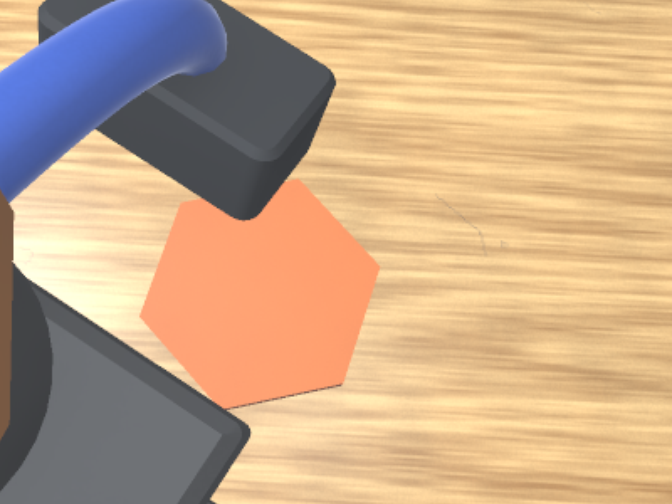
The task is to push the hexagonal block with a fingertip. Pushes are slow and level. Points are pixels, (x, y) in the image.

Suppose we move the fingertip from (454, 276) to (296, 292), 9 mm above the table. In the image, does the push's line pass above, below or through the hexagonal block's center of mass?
Through it

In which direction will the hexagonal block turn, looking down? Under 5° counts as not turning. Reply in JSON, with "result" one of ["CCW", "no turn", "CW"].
{"result": "no turn"}
